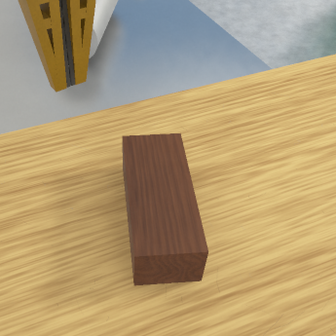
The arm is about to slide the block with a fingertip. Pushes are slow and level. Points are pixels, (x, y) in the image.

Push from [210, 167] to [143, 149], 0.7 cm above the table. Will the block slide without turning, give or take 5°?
No.
